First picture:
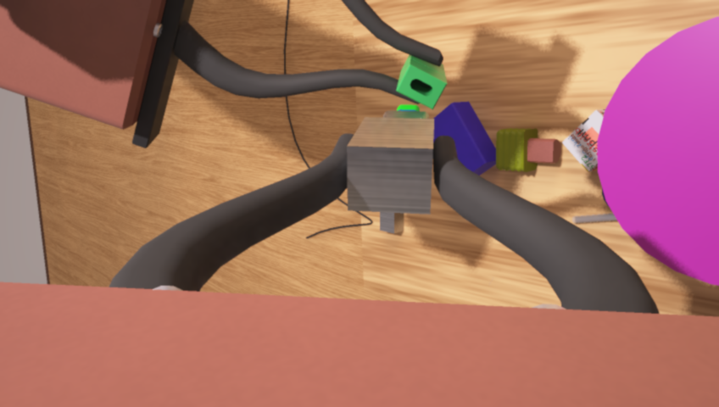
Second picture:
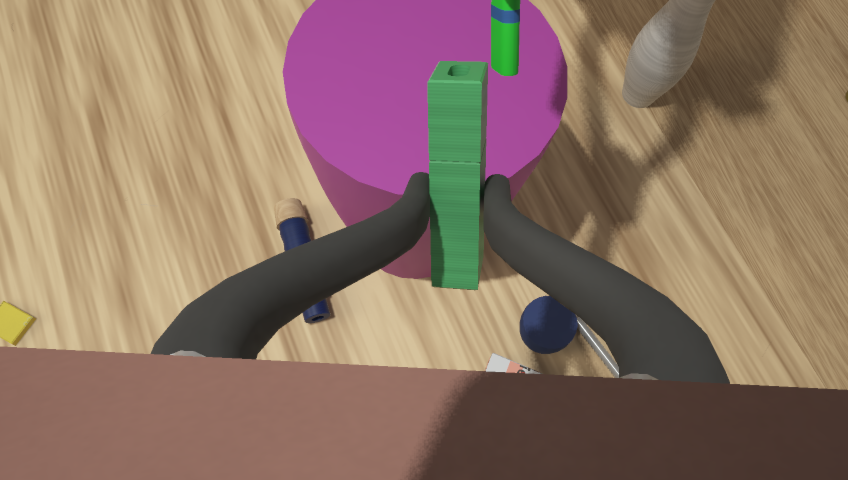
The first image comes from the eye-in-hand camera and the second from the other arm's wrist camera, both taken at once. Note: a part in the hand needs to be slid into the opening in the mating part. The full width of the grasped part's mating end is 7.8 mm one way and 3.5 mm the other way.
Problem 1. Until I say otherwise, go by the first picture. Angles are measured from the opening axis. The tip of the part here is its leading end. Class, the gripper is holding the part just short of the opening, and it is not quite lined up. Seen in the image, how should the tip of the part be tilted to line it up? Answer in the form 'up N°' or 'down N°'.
up 2.0°
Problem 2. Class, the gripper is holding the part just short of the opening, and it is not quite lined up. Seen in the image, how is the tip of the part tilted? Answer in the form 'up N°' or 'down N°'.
down 2.0°
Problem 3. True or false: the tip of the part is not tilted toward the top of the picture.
True
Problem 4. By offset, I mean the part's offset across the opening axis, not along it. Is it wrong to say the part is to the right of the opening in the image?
Yes
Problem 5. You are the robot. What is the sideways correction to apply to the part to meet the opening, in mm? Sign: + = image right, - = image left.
+4 mm
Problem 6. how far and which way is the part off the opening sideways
4 mm left
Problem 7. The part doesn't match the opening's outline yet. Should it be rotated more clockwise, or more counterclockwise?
It should be rotated more clockwise.
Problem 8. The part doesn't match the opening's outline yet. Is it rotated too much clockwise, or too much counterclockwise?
It's rotated too much counterclockwise.
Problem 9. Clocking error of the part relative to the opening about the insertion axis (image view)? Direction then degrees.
CCW 26.3 deg
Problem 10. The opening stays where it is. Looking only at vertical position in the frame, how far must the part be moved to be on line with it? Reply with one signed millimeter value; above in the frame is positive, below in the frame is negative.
+8 mm
